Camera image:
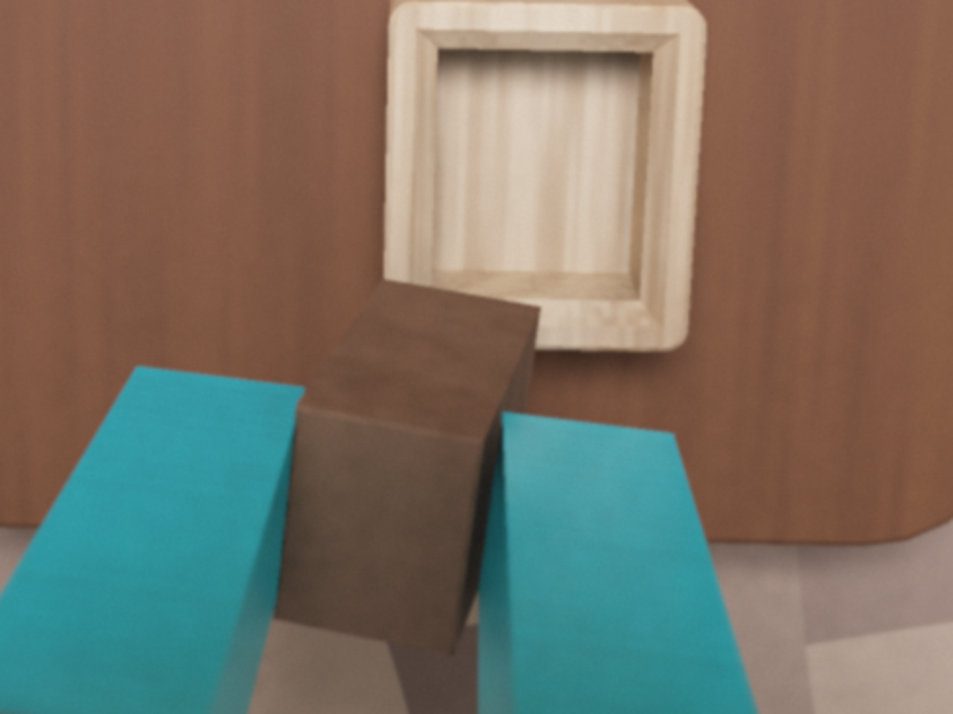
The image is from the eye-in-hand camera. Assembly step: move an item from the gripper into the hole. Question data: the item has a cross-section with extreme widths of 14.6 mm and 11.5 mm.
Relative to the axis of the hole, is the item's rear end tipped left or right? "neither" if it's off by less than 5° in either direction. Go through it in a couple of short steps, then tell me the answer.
Tip at [449, 385]
20 mm back along its center line: [394, 495]
If it were straight, that would be at [457, 487]
The difference has a component of 64.5 px left
At about 15.82 px/mm, that's 64.5 / 15.82 = 4.1 mm
Its rear end leans asin(4.1 / 20) = 12° that way, so its tip points right
Final answer: Left

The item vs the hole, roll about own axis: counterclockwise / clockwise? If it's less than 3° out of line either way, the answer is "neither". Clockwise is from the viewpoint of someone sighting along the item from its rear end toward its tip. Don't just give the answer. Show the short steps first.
Across its tip, its midline runs from [372, 371] to [528, 400]
Matched to the hole, that would run from [371, 378] to [528, 392]
So it's rolled about 6° clockwise
Final answer: Clockwise

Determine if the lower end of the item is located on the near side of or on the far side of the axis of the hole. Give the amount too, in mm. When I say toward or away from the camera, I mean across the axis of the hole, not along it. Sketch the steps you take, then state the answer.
Tip at [449, 385], hole at [541, 181]
Gap along the axis ≈ 2.8 mm
Pushed straight in, it lands at [448, 373]
Its miss has a component of 173.3 px to the far side
Scale that way ≈ 13.23 px/mm
Offset = 173.3 / 13.23 = 13.1 mm
Final answer: Far side, 13.1 mm

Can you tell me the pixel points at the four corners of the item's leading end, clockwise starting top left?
[383, 277], [542, 305], [514, 491], [361, 462]

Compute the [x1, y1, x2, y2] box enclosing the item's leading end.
[361, 277, 542, 491]

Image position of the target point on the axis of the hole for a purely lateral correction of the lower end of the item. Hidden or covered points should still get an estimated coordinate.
[544, 190]
